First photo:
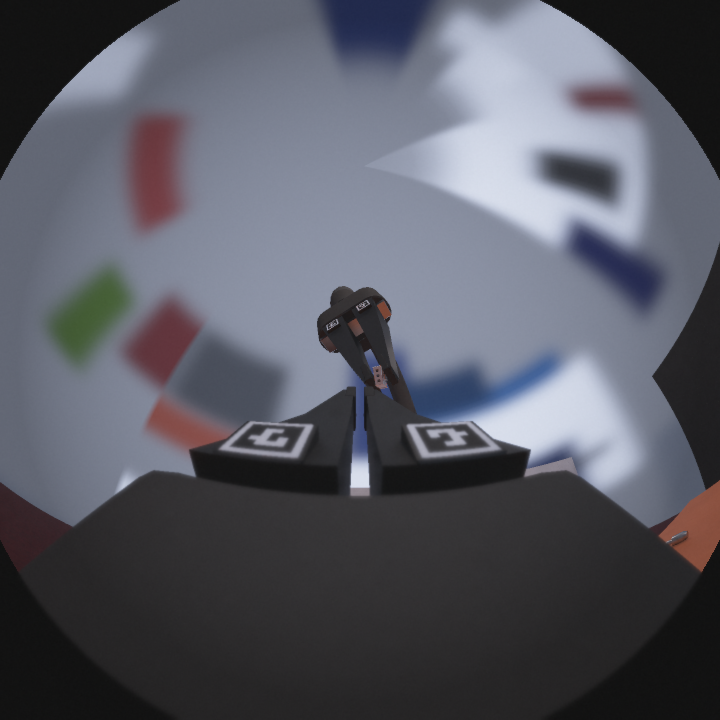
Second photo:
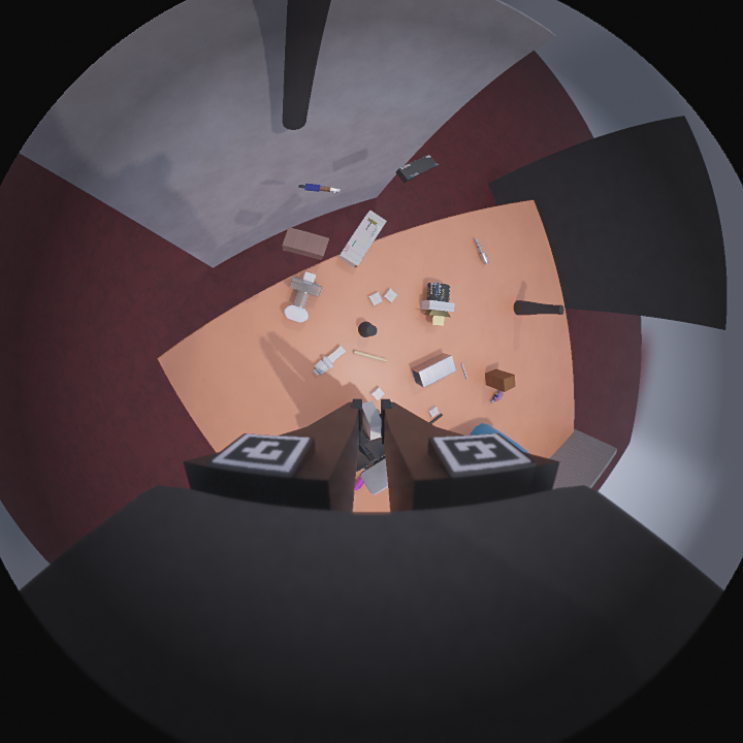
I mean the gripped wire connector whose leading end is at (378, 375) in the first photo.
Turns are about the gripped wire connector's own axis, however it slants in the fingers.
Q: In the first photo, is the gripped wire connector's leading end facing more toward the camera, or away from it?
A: Toward

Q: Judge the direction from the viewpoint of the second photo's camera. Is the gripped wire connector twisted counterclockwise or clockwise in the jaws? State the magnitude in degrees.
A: 20 degrees counterclockwise

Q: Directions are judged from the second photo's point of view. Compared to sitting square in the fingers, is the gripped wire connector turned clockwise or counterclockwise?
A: Counterclockwise

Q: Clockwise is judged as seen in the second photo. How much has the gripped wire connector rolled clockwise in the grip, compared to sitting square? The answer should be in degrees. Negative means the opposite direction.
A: -20
